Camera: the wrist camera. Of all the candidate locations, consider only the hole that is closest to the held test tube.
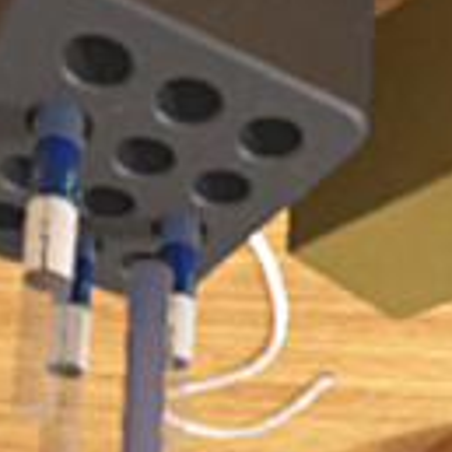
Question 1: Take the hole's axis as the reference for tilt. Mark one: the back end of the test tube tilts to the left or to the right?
right

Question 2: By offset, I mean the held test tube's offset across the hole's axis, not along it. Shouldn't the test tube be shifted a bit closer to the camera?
No

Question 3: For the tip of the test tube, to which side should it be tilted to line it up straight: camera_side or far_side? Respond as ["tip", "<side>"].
["tip", "camera_side"]

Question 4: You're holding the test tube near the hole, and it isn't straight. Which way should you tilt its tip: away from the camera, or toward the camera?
toward

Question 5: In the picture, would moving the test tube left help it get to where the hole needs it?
Yes

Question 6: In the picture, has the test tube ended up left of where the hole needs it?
No
